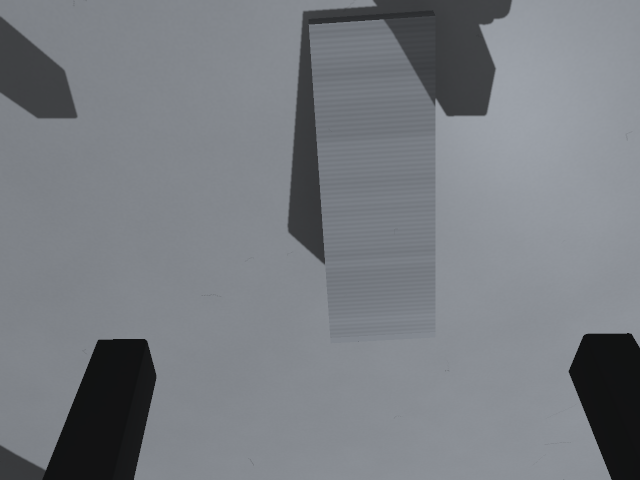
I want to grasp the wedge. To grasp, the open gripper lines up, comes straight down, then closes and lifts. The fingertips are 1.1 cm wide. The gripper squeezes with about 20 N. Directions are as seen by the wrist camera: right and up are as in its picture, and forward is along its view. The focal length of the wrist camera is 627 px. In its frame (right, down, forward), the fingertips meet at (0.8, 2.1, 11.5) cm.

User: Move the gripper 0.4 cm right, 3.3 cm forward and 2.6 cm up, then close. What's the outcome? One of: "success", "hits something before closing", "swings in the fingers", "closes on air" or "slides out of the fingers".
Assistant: success

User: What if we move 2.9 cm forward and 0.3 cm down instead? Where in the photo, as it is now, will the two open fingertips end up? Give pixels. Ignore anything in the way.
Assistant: (186, 347) and (523, 343)
